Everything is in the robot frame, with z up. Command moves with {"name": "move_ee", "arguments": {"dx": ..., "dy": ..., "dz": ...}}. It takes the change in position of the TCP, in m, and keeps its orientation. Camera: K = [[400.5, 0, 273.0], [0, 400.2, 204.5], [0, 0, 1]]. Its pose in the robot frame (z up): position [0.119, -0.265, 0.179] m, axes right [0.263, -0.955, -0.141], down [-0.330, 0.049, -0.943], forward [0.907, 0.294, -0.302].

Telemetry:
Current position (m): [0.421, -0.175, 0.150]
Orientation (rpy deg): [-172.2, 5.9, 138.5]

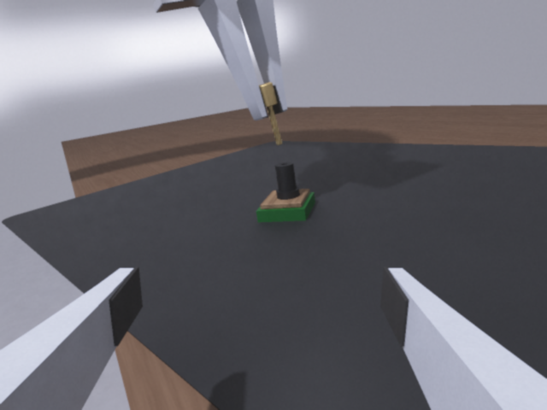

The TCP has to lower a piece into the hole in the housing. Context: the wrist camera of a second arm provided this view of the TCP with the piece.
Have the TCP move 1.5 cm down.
{"name": "move_ee", "arguments": {"dx": 0.000, "dy": 0.000, "dz": -0.015}}
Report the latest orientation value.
[-172.2, 5.9, 138.5]
